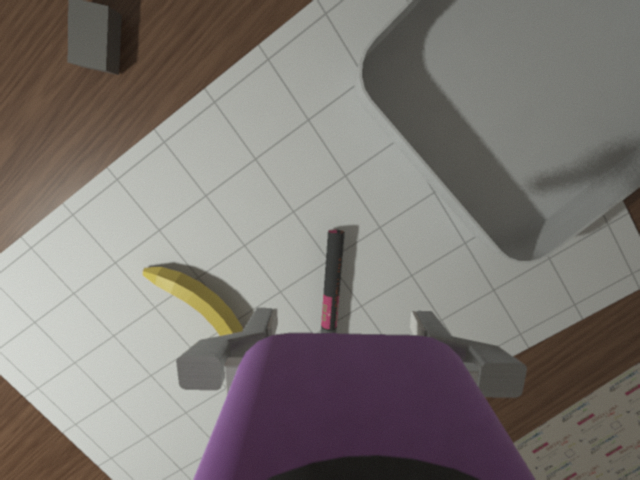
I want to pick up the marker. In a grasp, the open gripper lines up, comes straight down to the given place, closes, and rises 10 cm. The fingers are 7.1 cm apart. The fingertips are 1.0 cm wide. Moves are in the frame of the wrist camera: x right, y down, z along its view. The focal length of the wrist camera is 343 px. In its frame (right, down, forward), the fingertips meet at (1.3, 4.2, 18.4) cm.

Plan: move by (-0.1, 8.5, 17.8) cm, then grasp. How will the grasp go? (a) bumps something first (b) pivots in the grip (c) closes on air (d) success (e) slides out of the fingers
d

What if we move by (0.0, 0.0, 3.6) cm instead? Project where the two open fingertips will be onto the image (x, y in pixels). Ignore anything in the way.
(284, 303) and (395, 305)

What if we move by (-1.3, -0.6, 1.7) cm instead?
(259, 299) and (381, 301)

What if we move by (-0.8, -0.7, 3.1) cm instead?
(270, 293) and (383, 296)

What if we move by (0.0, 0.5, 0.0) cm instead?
(277, 325) and (410, 328)

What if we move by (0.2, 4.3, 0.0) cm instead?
(282, 396) and (414, 399)

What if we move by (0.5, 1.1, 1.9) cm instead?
(290, 327) and (410, 329)

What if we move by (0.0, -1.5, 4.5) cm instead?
(286, 278) and (392, 280)

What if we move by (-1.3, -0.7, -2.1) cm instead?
(244, 311) and (394, 314)
